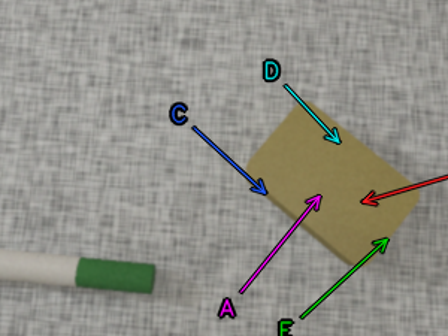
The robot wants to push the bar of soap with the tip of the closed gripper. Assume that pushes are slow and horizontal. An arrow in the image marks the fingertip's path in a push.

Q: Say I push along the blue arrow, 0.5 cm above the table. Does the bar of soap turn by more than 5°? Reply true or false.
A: true
